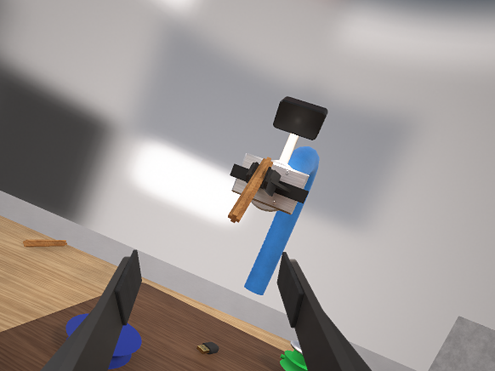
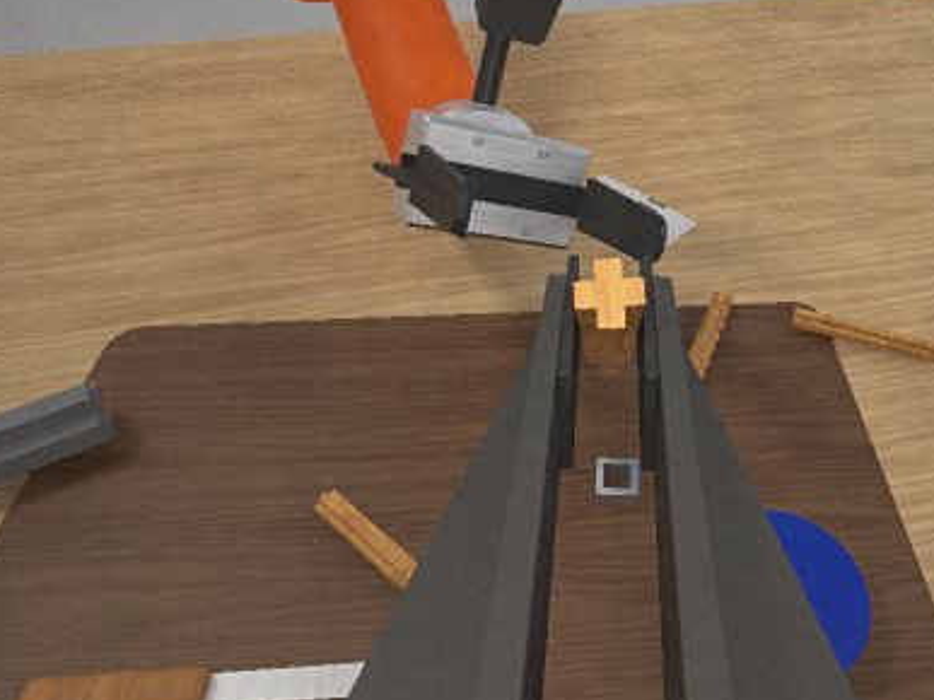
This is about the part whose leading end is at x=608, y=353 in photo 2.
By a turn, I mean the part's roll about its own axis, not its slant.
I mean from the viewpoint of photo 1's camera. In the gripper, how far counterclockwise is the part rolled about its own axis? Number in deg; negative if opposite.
-5
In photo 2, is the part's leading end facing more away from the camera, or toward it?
Away
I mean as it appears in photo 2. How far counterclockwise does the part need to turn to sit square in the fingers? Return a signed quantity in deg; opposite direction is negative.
-5
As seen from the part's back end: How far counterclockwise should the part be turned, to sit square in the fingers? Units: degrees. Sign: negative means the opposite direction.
-5
